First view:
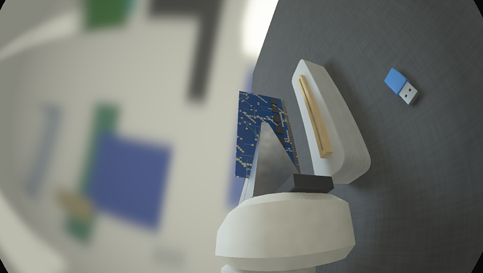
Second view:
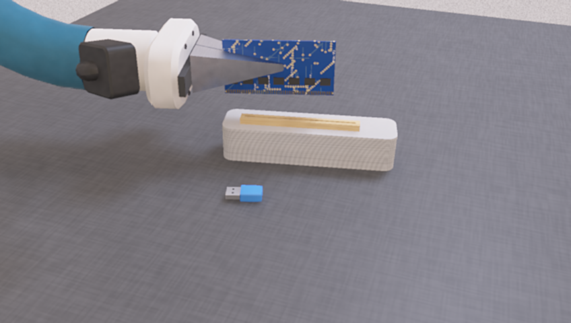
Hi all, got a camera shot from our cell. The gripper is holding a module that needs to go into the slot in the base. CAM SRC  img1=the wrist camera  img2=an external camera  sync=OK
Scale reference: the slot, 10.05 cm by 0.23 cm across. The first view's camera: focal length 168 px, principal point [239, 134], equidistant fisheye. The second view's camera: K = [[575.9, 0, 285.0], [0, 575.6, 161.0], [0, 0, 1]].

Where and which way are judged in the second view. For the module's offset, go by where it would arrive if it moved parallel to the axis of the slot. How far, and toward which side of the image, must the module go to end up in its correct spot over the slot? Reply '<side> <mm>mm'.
right 19.5mm
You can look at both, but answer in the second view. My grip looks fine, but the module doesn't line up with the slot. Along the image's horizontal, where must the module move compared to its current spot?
To the right of it.
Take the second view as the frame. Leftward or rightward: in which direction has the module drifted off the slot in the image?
Leftward
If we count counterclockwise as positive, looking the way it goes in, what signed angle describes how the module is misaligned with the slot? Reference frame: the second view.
3.0°
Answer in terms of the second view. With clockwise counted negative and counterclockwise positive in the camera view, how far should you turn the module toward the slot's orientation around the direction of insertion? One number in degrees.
-3.0°
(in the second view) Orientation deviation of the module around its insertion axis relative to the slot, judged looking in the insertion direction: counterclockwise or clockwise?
counterclockwise
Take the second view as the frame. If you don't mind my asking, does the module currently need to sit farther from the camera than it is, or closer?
closer
